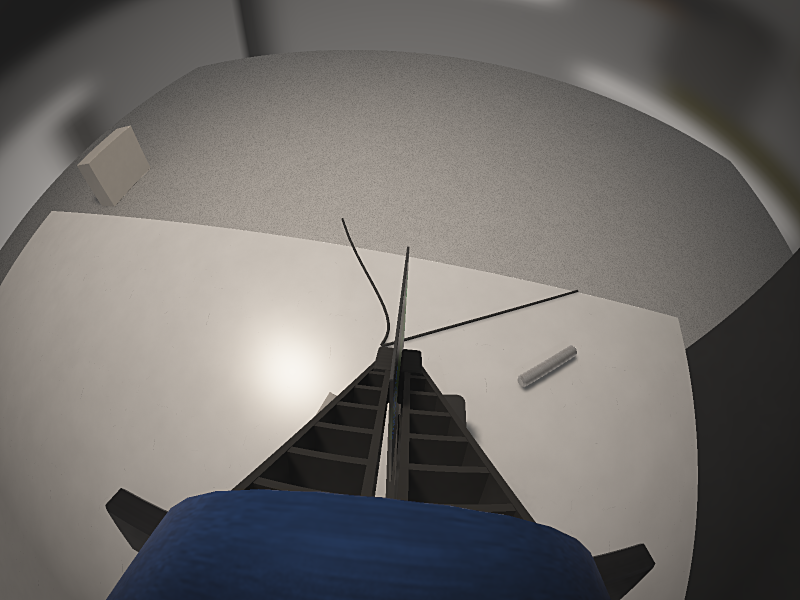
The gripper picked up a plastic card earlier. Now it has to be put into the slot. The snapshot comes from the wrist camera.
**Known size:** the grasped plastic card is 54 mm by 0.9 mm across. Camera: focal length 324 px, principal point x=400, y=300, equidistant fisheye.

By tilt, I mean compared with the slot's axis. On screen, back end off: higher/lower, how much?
Higher, 14°

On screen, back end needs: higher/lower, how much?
Lower, 14°

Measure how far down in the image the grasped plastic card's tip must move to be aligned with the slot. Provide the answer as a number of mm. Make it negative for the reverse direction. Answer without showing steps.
-0.9

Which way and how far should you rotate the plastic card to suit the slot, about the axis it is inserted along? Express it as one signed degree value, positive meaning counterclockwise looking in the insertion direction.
+4°

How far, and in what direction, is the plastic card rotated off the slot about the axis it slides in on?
4 degrees clockwise

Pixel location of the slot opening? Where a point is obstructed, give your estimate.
x=398, y=448

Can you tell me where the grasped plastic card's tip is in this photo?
x=395, y=429

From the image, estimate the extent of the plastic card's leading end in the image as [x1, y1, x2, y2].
[389, 385, 401, 478]

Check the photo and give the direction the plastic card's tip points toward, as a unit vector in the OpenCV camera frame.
[-0.03, 0.73, 0.68]

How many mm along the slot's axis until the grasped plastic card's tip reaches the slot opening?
Hard to tell when looking along the axis: probably 67 to 93 mm. A look from the side would help.

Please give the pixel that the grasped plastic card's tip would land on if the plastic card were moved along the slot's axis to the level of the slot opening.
x=394, y=449

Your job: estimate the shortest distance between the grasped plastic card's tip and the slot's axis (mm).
3.0
